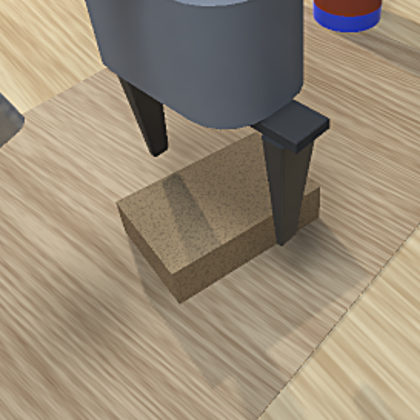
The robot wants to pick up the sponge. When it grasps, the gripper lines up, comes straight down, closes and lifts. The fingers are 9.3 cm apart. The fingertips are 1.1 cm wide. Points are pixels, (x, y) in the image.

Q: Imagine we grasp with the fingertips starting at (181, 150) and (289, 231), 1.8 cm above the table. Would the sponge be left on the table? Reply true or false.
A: false
